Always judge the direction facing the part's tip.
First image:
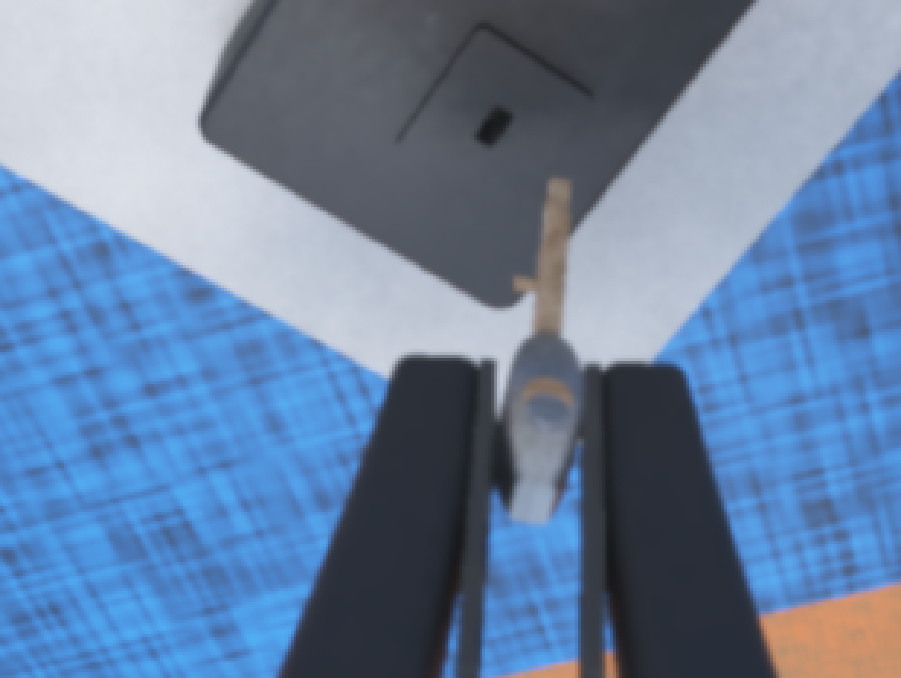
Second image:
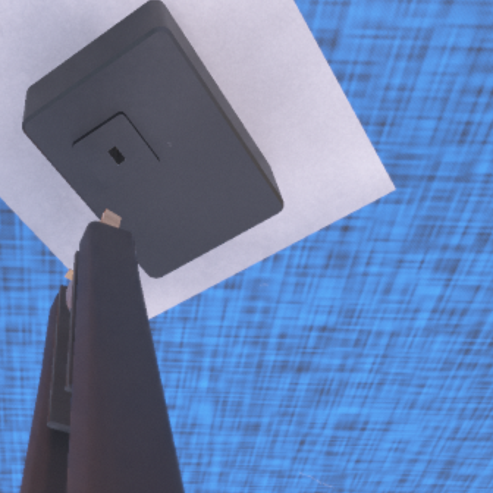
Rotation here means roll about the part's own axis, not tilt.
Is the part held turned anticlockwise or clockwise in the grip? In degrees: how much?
Anticlockwise, 8°
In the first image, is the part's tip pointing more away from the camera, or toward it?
Away
